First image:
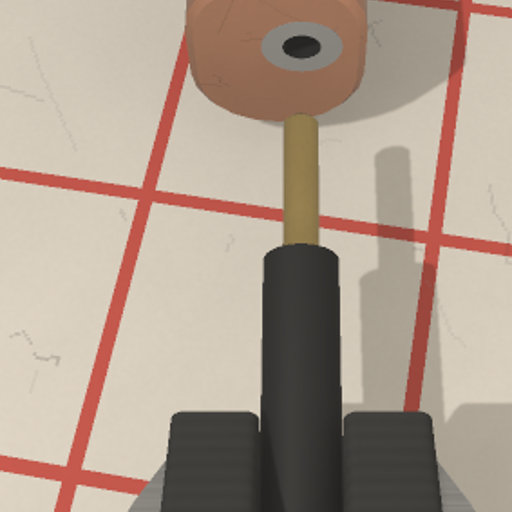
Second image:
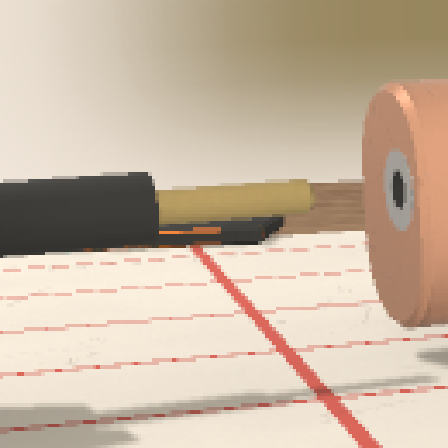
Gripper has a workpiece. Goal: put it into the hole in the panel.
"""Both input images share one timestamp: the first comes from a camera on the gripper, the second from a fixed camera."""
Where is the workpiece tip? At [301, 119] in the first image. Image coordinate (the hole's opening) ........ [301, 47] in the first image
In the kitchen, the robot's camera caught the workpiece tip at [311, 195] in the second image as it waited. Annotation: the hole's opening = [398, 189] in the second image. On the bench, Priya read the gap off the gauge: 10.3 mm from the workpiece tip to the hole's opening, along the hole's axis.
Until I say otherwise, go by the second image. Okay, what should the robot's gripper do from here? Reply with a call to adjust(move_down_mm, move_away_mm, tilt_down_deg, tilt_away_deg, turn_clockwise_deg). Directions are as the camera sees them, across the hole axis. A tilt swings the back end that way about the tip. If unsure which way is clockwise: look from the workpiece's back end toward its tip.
adjust(0.1, -0.1, 0, 0, 0)
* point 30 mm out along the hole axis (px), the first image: [302, 275]
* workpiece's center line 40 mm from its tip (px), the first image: [301, 461]
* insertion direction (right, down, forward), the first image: [0.00, -0.88, 0.48]
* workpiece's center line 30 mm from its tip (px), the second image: [34, 217]
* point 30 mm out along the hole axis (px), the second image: [134, 210]
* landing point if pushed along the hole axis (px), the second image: [398, 188]
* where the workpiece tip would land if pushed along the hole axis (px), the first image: [300, 46]

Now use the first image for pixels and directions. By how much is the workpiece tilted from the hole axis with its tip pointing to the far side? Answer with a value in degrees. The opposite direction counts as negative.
0
